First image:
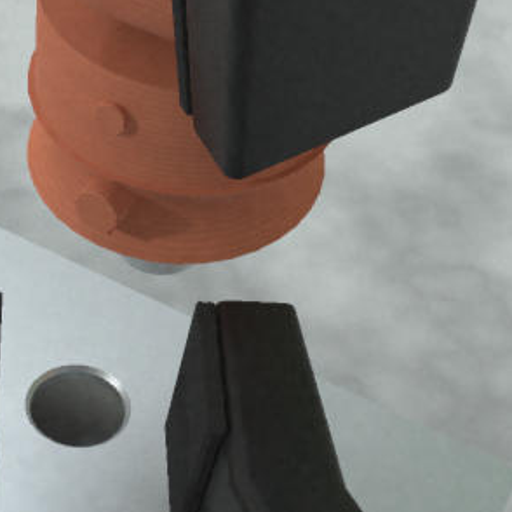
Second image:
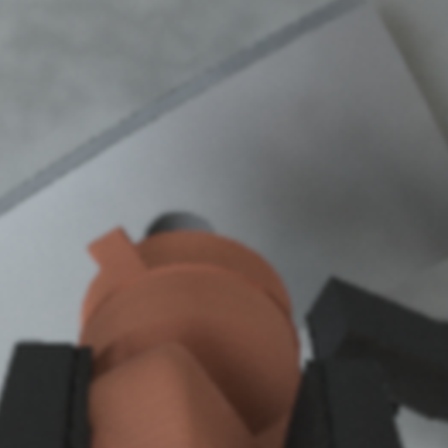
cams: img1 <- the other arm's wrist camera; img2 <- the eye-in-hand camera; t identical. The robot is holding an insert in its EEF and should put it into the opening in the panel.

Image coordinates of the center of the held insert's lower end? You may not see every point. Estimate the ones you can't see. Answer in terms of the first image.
(159,240)
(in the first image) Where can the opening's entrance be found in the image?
(77,405)
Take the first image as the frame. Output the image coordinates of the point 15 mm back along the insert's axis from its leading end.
(175,144)
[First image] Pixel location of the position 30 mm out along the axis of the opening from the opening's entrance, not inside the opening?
(96,245)
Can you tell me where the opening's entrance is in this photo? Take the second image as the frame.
(179,244)
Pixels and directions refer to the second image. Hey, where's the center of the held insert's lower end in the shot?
(184,277)
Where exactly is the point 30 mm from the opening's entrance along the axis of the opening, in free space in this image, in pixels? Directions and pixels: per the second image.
(173,320)
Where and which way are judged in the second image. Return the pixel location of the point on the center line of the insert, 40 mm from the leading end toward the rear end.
(193,440)
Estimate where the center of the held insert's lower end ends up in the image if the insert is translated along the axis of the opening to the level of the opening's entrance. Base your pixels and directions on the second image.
(188,208)
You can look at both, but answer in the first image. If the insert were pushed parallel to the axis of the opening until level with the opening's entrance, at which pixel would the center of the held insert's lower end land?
(131,397)
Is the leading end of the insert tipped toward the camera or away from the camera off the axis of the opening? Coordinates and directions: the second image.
Toward
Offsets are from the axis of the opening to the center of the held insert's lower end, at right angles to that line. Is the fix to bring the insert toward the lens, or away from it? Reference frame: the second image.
Away from the lens, 8 mm.
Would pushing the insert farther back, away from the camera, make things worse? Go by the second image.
No
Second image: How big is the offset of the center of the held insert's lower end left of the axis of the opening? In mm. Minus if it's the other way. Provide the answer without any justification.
-1
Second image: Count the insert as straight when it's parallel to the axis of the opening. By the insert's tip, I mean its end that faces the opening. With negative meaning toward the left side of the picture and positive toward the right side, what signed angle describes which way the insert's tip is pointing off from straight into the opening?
-4°
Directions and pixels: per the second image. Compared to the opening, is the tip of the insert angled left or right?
Left.
